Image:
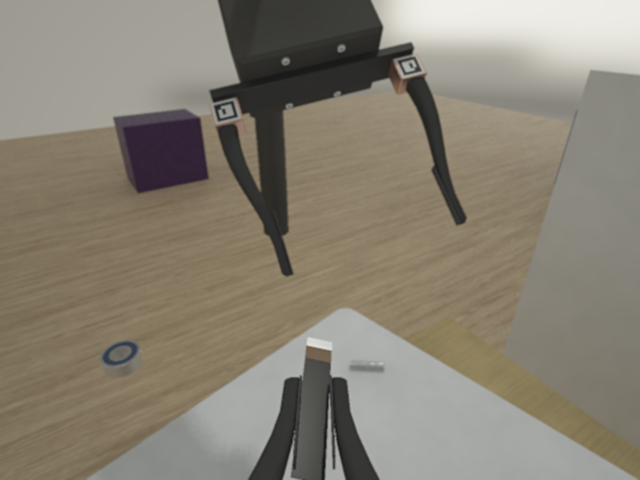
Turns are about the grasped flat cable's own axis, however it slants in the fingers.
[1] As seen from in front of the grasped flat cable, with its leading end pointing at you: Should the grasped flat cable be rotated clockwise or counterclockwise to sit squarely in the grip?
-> clockwise
